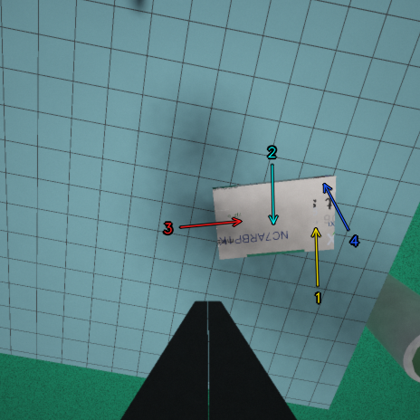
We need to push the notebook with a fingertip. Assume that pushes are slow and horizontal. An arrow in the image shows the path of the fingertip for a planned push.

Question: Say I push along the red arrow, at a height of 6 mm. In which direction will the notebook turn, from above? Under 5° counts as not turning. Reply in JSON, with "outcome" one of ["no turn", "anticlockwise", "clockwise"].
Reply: {"outcome": "no turn"}
